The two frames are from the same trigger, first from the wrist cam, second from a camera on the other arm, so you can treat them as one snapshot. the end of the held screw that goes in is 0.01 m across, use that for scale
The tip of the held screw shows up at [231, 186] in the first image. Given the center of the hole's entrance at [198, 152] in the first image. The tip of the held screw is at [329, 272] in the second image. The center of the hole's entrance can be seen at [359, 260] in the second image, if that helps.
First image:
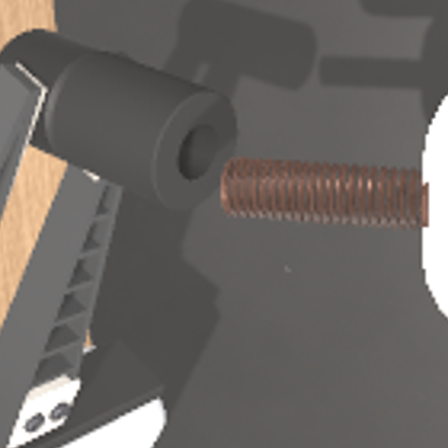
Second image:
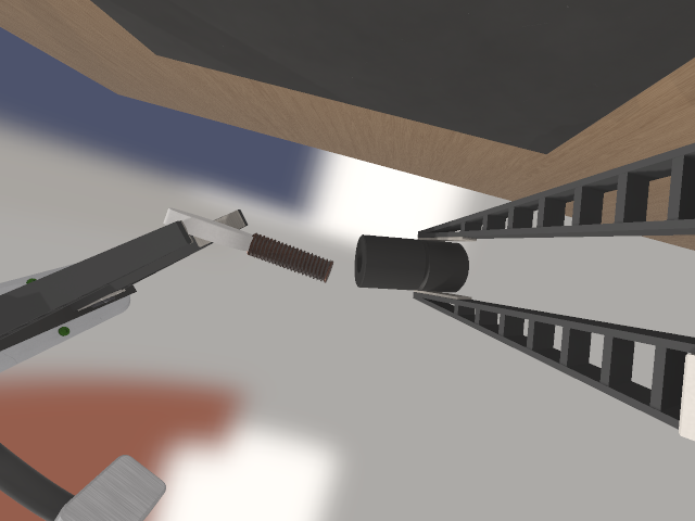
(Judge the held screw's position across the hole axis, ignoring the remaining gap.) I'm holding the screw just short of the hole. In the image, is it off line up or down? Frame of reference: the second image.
down
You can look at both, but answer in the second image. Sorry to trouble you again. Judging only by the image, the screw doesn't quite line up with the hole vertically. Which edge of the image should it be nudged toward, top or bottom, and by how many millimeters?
Top, 5 mm
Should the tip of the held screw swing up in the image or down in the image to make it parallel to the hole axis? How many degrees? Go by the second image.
Up, 16 deg
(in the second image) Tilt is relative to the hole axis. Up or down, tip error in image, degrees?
Down 16°
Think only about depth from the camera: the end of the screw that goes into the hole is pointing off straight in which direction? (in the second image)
Toward the camera
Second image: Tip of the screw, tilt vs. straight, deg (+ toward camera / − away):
12°
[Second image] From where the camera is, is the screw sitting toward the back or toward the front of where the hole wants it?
front
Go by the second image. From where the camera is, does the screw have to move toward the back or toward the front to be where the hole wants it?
back
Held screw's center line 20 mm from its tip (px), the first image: [348, 194]
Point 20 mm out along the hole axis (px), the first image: [289, 189]
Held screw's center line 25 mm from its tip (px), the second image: [271, 251]
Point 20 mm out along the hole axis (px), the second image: [311, 257]
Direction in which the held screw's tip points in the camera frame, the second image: [0.94, 0.34, -0.01]
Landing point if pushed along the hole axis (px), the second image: [359, 274]
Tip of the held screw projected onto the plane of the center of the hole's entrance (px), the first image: [176, 163]
